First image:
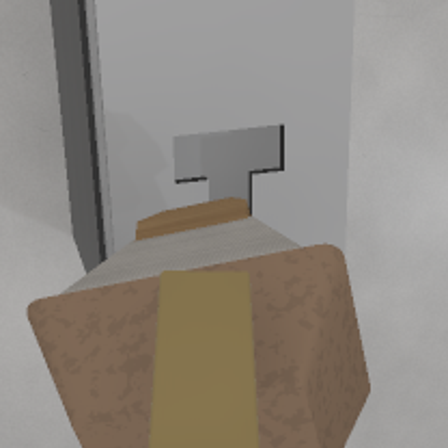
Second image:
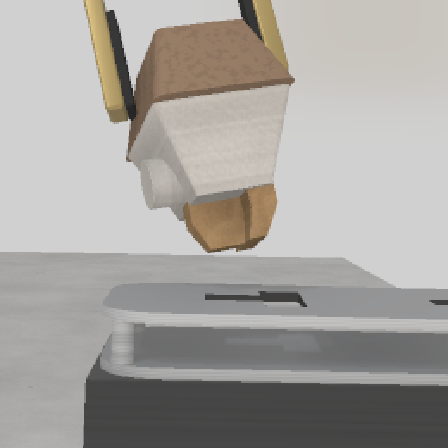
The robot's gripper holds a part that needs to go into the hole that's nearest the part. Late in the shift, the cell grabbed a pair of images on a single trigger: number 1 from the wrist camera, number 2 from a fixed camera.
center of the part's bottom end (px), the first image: [205, 231]
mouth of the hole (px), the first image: [230, 185]
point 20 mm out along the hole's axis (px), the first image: [262, 219]
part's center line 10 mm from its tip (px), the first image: [204, 264]
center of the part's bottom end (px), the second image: [235, 246]
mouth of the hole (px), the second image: [253, 297]
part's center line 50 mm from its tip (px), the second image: [191, 63]
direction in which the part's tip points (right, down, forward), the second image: [0.23, 0.91, -0.34]
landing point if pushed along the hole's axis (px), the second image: [233, 292]
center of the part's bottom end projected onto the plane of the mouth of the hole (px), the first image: [190, 211]
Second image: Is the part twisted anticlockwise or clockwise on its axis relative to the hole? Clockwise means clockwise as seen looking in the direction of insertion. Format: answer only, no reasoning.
anticlockwise
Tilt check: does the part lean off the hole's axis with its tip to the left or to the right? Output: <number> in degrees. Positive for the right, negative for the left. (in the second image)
15
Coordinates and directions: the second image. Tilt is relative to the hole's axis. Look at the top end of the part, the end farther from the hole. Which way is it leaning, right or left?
Left
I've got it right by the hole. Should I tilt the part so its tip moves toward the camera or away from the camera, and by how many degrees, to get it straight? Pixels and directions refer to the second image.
Tip away from the camera, 16°
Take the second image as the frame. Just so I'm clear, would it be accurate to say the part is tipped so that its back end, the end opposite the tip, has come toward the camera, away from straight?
No
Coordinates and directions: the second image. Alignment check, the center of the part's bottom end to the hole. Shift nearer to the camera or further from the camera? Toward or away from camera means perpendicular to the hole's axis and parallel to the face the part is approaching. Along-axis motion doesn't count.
nearer
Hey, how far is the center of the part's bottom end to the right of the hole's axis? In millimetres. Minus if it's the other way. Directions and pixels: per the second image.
-4.9
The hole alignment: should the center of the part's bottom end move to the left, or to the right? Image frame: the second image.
right
